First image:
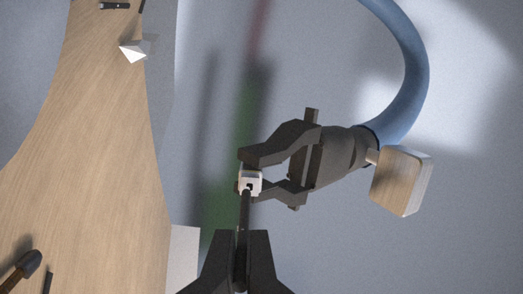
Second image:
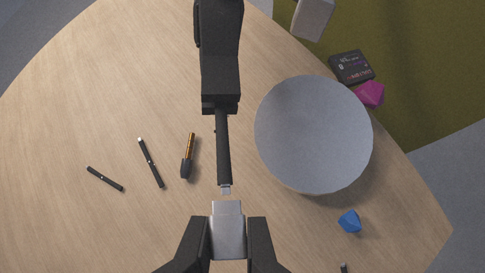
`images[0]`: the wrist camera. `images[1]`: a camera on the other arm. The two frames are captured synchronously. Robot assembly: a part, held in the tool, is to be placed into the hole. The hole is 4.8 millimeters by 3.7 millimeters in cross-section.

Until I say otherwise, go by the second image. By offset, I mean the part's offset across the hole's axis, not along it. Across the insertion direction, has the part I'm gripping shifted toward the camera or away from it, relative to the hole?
It has shifted away from the camera.

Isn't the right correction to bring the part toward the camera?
Yes

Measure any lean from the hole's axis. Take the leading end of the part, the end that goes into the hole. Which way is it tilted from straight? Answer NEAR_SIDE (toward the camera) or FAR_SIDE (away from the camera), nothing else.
FAR_SIDE

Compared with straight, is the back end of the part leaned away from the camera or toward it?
Toward the camera

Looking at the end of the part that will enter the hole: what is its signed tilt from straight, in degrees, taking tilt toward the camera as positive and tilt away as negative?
-2°

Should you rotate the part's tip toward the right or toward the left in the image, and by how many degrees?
Toward the left, 2°

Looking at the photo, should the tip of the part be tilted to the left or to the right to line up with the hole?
To the left.
